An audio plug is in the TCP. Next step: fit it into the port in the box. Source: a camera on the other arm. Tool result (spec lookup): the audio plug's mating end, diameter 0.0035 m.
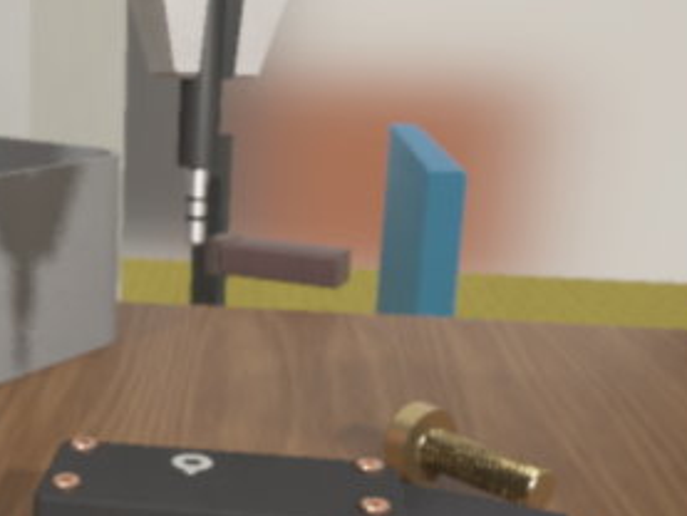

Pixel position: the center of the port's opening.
(192, 462)

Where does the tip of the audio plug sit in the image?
(194, 243)

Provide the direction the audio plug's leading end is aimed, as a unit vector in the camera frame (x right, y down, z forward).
[-0.03, 0.99, 0.16]

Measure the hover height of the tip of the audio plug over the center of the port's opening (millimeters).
44.2

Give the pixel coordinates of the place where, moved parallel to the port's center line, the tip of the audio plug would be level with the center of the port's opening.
(186, 467)

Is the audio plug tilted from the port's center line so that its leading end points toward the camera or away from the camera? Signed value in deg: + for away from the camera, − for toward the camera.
-6.1

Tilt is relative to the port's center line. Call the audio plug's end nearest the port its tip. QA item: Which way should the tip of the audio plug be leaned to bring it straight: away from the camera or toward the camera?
The tip should be leaned 6.1° away from the camera.

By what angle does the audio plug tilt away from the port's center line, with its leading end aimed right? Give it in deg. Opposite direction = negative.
-0.3

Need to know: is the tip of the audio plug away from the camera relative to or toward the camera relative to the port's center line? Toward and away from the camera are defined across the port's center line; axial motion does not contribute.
toward

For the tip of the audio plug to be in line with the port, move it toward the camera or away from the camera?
away
